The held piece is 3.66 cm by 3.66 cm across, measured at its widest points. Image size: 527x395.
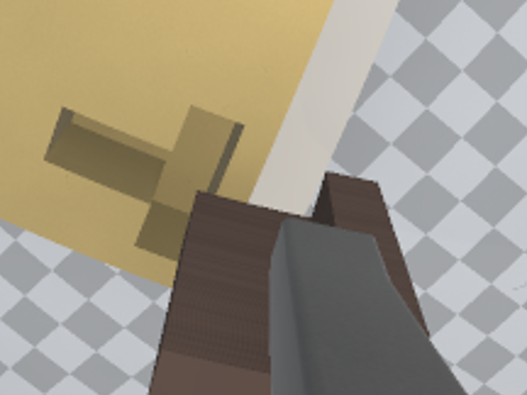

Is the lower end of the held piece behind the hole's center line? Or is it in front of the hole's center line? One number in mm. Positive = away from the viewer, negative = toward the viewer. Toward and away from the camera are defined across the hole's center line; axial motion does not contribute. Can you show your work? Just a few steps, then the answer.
Tip at (272, 237), hole at (132, 167)
Gap along the axis ≈ 0.7 mm
Pushed straight in, it lands at (272, 235)
Its miss has a component of 39.1 px away from the viewer
Scale that way ≈ 4.05 px/mm
Offset = 39.1 / 4.05 = 9.7 mm
Final answer: 9.7
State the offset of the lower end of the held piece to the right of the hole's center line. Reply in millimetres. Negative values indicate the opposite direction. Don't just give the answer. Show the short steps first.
Tip at (272, 237), hole at (132, 167)
Gap along the axis ≈ 0.7 mm
Pushed straight in, it lands at (272, 235)
Its miss has a component of 150.9 px to the right
Scale that way ≈ 4.69 px/mm
Offset = 150.9 / 4.69 = 32.2 mm
Final answer: 32.2
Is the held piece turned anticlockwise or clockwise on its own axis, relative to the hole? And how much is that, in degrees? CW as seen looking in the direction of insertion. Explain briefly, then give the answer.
Across its tip, its midline runs from (189, 216) to (353, 254)
Matched to the hole, that would run from (192, 208) to (350, 262)
So it's rolled about 6° anticlockwise
Final answer: 6 deg anticlockwise
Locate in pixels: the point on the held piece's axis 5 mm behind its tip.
(272, 247)
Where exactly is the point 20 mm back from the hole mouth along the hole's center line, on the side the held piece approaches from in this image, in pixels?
(115, 206)
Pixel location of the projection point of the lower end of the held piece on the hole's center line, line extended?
(132, 168)
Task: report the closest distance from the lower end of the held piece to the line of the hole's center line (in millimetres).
33.6
